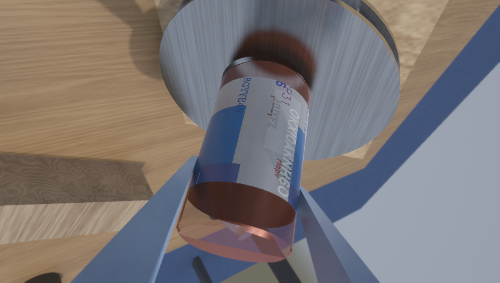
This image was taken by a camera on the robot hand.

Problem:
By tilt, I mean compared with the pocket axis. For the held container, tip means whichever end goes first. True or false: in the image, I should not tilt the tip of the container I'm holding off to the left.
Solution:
True
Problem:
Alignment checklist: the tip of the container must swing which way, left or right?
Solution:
right
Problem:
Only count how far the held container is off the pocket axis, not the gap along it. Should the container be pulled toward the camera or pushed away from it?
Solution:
pushed
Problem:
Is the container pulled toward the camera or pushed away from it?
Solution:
pulled
